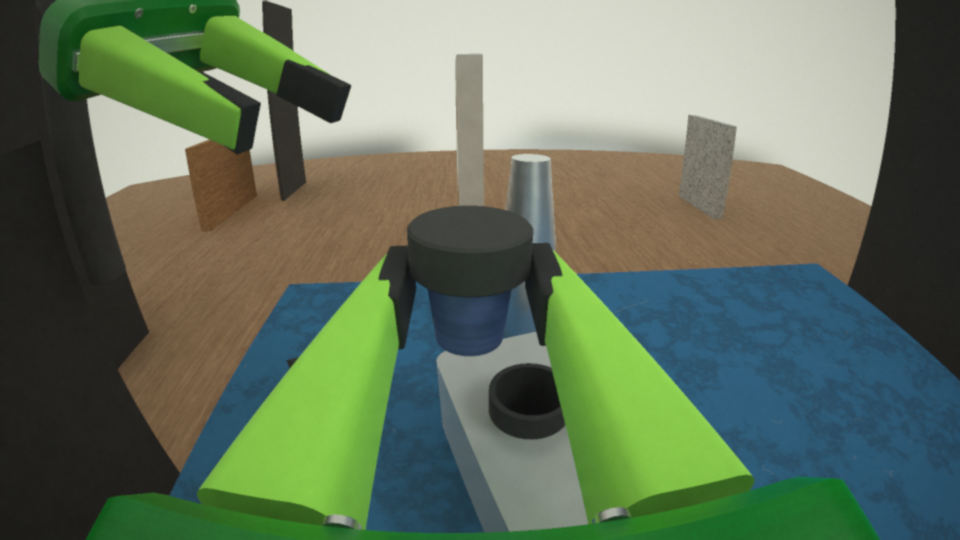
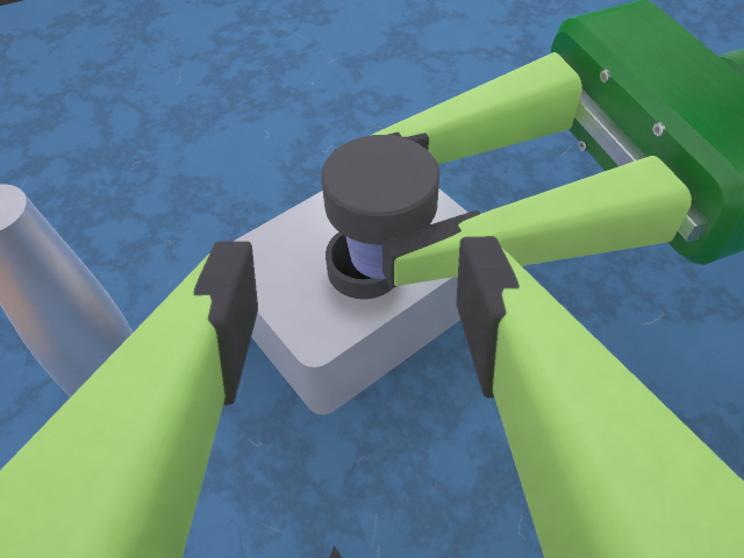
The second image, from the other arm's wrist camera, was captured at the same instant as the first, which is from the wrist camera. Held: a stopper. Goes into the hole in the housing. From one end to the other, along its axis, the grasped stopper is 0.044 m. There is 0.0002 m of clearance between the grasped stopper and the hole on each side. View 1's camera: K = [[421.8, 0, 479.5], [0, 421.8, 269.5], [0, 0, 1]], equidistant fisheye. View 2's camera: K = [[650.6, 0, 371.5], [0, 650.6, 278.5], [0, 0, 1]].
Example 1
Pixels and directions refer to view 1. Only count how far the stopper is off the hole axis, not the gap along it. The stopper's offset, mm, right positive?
-24.5 mm

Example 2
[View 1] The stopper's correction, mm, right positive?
24.5 mm

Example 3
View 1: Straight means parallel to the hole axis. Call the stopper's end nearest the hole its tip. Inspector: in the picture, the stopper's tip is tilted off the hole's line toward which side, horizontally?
Left
